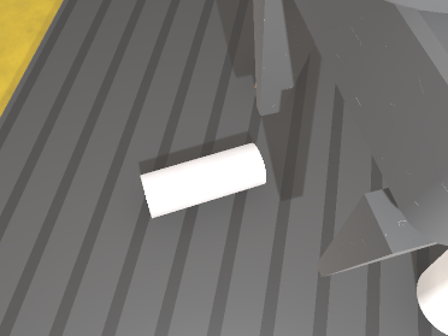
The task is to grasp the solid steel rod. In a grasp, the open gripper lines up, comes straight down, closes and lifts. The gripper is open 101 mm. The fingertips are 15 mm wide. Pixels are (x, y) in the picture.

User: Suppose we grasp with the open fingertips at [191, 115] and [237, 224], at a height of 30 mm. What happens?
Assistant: It slips out of the fingers as they lift.
